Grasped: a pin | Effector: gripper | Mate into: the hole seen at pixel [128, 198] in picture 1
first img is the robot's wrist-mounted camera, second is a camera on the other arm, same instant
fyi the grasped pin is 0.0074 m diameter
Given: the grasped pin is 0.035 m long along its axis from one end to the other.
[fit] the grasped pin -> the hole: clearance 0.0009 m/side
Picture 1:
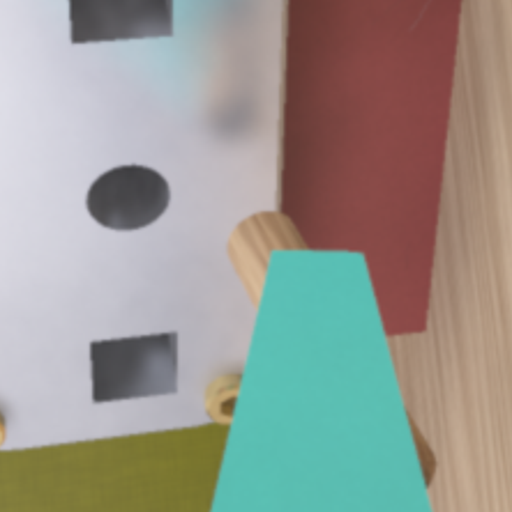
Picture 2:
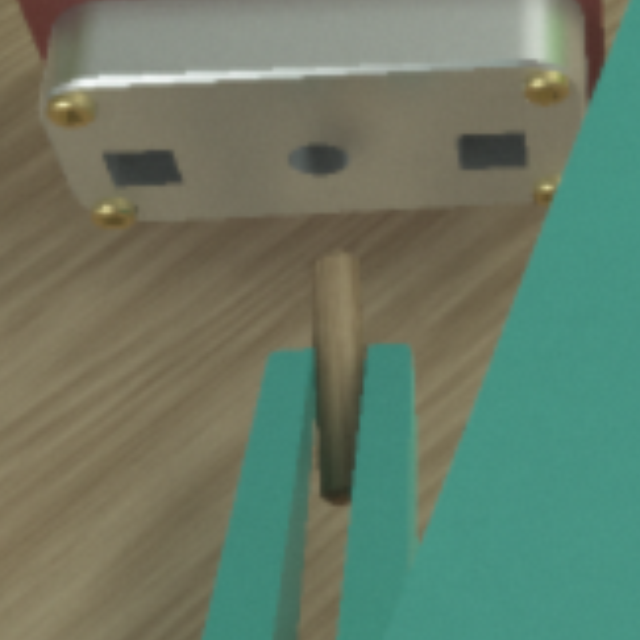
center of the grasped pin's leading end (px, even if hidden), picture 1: [258, 235]
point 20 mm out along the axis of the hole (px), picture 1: [147, 334]
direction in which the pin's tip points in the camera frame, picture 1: [-0.33, -0.38, 0.86]
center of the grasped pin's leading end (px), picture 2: [333, 257]
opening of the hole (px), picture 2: [318, 160]
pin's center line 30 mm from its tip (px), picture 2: [345, 462]
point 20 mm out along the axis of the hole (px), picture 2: [309, 285]
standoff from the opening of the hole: 10 mm
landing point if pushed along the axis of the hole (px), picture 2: [337, 200]
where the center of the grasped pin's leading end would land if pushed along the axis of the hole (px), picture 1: [243, 177]
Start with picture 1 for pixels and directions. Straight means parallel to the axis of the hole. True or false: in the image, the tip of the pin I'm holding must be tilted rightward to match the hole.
True
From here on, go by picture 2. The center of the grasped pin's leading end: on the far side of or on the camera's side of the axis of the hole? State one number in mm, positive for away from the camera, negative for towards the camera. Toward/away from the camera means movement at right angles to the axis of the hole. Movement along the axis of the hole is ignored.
+12
